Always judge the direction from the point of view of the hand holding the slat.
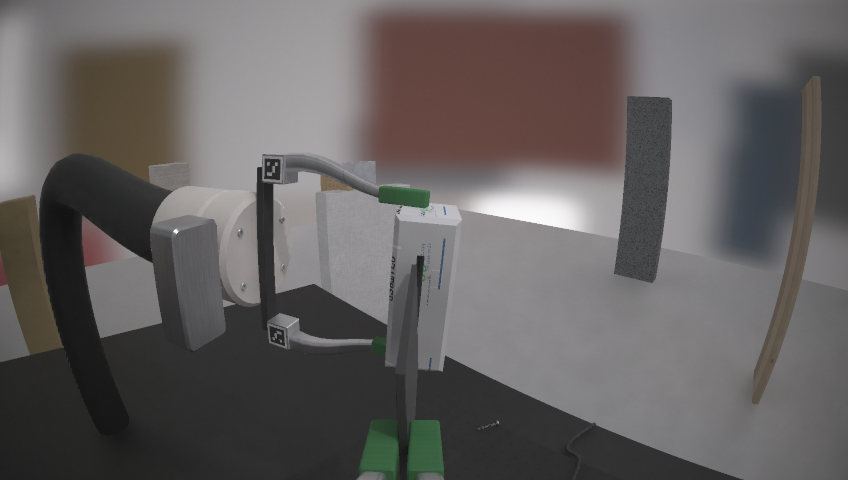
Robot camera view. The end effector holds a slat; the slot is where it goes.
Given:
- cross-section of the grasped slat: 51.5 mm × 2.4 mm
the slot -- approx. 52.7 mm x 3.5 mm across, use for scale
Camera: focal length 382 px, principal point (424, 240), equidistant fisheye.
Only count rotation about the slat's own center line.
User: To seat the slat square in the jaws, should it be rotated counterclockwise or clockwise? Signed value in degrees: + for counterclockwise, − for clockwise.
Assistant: 0
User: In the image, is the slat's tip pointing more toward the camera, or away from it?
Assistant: away
